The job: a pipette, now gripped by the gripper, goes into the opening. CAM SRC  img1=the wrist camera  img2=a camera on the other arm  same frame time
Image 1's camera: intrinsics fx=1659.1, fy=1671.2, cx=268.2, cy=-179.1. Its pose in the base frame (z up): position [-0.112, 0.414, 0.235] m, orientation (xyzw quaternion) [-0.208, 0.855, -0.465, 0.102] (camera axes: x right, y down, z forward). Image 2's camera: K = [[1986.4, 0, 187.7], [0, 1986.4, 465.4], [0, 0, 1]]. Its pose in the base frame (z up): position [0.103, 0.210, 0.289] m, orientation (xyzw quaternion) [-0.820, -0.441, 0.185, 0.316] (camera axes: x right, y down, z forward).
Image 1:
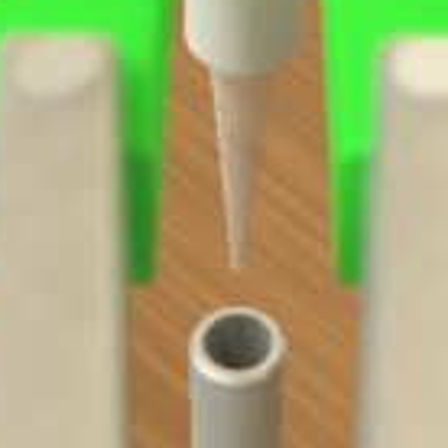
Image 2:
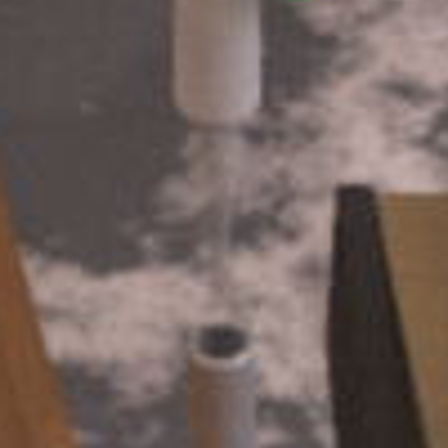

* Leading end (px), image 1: (238, 265)
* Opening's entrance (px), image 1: (238, 341)
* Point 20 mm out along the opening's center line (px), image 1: (240, 196)
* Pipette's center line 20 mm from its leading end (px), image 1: (242, 116)
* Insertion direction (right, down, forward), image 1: [-0.02, 0.84, 0.55]
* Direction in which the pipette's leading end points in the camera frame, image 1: [-0.03, 0.81, 0.58]
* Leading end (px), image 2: (217, 289)
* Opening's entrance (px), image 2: (221, 341)
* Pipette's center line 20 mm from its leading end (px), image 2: (217, 166)
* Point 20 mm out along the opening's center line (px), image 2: (219, 228)
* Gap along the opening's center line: 10.0 mm
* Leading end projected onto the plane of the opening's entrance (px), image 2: (218, 344)
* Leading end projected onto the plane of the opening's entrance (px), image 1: (237, 335)
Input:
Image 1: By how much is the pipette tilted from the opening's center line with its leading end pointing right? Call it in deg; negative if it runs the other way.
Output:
-0.4
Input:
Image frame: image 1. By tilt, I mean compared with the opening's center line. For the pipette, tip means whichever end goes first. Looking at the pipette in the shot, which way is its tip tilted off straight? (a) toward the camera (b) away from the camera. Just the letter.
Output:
b
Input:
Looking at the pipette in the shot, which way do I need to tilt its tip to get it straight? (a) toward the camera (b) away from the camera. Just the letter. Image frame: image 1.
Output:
a
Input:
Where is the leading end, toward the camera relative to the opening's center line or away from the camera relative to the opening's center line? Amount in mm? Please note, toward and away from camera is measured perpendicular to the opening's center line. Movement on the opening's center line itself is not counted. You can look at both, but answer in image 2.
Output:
0.6 mm toward
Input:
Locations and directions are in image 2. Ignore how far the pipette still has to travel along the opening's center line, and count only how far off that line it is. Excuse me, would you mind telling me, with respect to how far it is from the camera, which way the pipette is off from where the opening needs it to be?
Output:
Too near the camera
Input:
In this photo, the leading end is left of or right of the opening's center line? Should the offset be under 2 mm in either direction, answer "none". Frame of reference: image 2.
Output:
none
